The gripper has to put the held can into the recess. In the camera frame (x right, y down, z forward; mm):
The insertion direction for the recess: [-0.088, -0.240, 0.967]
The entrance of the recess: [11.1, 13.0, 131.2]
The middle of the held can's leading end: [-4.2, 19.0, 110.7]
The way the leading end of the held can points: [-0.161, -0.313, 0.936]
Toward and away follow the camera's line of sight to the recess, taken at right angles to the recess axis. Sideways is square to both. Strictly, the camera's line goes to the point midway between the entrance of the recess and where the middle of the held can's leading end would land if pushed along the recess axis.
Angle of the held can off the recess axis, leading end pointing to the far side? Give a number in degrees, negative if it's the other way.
-6
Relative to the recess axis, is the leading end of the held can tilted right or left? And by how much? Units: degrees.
Left, 3 degrees
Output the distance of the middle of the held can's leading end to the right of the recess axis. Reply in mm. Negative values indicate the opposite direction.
-16.6
